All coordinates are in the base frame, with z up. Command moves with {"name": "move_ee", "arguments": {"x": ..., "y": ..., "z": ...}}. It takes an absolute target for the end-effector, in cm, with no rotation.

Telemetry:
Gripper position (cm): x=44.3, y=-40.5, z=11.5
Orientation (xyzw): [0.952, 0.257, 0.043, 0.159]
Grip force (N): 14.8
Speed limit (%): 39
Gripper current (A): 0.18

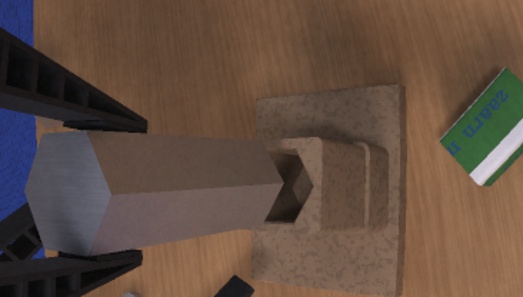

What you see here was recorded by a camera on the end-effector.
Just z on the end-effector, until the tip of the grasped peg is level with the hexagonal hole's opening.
{"name": "move_ee", "arguments": {"x": 44.3, "y": -40.5, "z": 8.4}}
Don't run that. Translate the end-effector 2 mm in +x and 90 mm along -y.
{"name": "move_ee", "arguments": {"x": 44.5, "y": -49.5, "z": 11.5}}
